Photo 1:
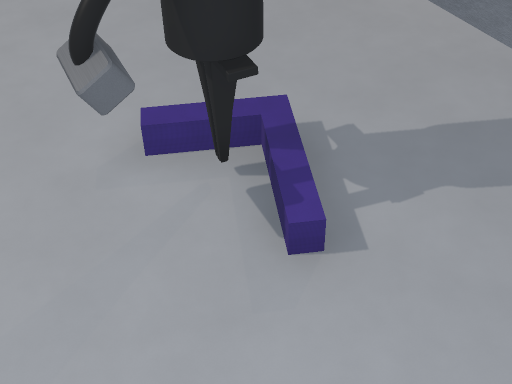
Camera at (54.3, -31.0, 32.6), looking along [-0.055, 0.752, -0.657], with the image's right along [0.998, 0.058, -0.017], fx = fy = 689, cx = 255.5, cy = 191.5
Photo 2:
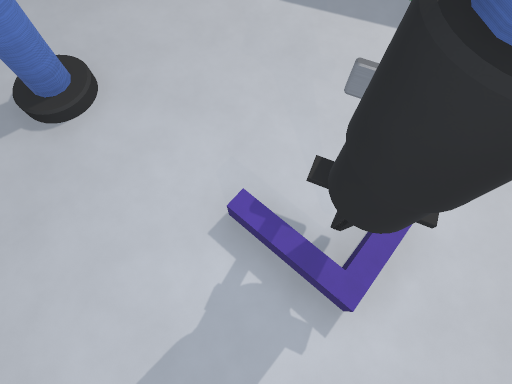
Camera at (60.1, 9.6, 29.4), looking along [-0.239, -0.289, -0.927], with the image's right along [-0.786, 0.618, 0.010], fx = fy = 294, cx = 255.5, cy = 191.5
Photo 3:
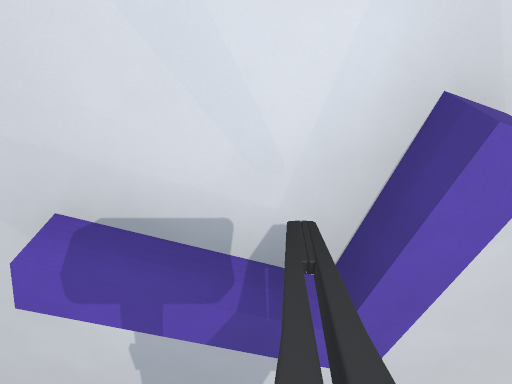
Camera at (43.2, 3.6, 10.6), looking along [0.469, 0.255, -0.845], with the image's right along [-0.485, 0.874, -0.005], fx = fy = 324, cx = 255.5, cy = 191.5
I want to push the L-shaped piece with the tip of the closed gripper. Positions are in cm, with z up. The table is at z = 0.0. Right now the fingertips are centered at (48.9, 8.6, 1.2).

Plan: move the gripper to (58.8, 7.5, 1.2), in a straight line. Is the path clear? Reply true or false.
false

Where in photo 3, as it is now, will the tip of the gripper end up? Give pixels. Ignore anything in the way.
(174, 352)

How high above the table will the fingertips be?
1.2 cm
